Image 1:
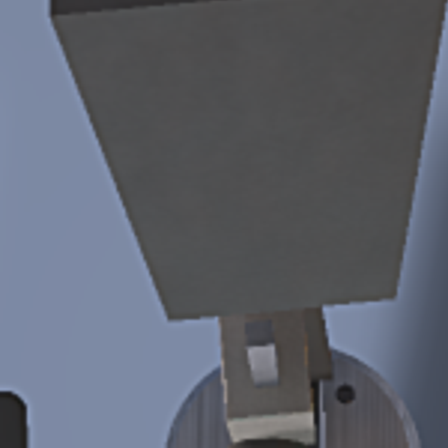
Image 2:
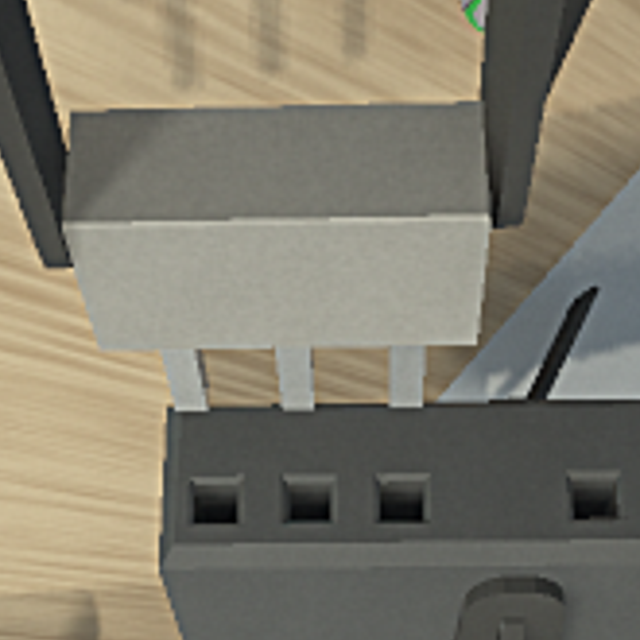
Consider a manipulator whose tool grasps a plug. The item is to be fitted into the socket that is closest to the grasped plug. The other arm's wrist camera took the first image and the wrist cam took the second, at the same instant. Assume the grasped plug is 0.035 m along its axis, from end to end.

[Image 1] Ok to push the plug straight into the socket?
Yes. It's lined up and straight, so guide it straight in.
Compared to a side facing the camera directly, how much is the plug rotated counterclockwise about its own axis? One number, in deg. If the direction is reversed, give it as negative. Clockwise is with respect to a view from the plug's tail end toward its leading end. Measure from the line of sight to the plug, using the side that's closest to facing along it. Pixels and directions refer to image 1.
3
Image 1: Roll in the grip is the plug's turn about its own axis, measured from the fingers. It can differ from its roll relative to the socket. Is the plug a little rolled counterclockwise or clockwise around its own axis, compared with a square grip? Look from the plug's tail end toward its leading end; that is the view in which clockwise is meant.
clockwise
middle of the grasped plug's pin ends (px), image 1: [251, 252]
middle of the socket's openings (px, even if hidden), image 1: [236, 166]
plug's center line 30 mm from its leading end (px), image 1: [264, 332]
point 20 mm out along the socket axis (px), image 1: [248, 243]
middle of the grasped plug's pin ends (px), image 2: [298, 395]
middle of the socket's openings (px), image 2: [309, 499]
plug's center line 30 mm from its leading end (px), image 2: [279, 202]
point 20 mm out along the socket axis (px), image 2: [300, 410]
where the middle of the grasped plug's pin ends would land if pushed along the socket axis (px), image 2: [308, 497]
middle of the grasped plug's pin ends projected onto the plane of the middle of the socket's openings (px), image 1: [238, 166]
